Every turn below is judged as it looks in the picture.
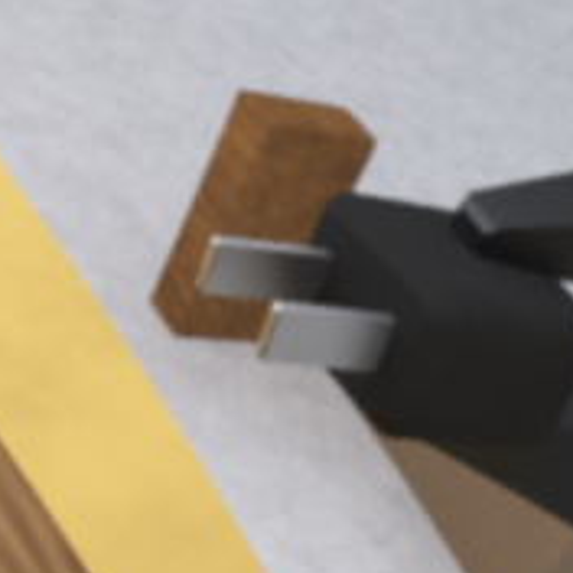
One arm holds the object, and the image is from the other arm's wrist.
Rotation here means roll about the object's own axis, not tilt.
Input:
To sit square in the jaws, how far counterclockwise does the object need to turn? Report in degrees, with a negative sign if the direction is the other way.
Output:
-7
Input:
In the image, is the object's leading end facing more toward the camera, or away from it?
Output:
Toward
